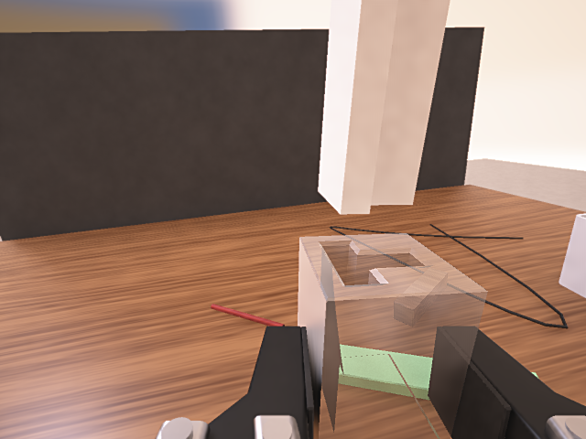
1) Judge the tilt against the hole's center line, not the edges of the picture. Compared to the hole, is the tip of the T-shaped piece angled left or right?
Left.
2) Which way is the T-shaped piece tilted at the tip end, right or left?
Left
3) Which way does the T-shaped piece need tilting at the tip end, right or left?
Right
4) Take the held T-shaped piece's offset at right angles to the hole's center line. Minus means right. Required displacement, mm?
-3.5 mm
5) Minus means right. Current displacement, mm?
3.5 mm
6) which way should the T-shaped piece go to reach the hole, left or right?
right
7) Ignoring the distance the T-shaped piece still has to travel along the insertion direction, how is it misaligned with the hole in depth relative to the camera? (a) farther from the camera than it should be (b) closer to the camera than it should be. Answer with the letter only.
a
